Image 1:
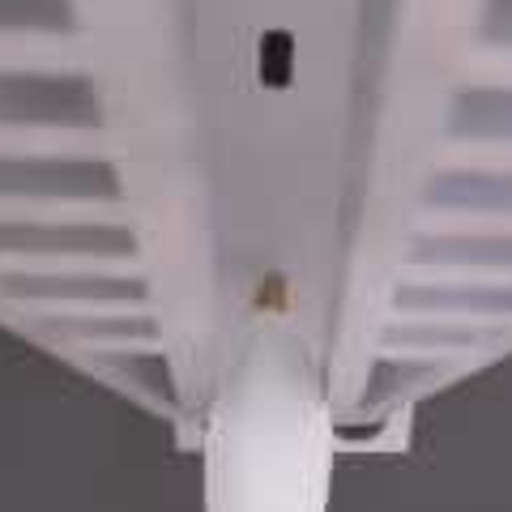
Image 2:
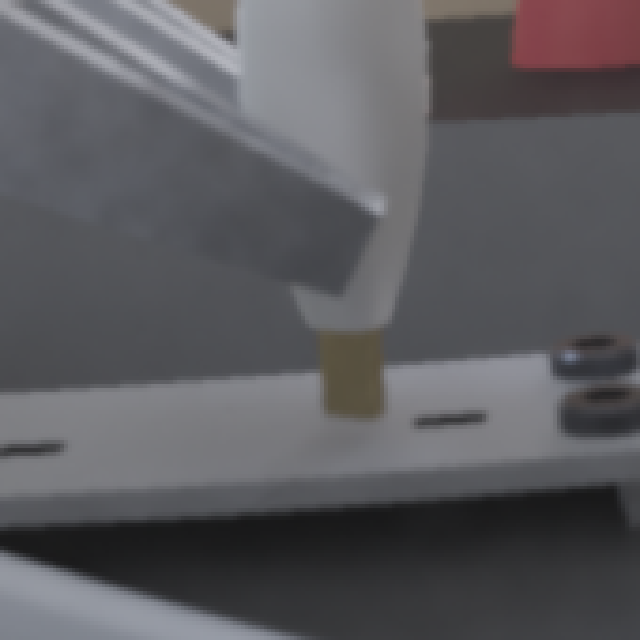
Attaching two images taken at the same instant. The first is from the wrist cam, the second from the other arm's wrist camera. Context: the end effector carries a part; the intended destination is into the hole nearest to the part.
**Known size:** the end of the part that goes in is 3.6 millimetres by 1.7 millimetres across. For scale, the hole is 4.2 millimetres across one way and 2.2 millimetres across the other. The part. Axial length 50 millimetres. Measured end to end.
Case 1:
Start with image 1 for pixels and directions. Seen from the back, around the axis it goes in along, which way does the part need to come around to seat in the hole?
Counterclockwise
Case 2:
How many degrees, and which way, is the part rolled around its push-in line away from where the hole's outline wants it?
27° clockwise.
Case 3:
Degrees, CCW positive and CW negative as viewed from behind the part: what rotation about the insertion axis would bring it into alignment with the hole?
27°
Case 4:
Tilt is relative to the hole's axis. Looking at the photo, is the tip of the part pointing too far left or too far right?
It's pointing too far right.
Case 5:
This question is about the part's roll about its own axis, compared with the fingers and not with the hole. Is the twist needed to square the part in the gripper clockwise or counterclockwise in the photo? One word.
counterclockwise
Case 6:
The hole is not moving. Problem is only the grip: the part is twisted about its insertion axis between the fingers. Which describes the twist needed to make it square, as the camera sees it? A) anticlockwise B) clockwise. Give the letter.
A
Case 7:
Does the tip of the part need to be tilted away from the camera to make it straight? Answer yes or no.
yes
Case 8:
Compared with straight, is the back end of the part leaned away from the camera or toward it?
Away from the camera
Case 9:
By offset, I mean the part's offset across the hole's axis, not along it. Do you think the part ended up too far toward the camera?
Yes
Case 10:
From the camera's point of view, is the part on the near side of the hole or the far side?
The near side.
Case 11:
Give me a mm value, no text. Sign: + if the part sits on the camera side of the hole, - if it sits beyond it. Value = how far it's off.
6
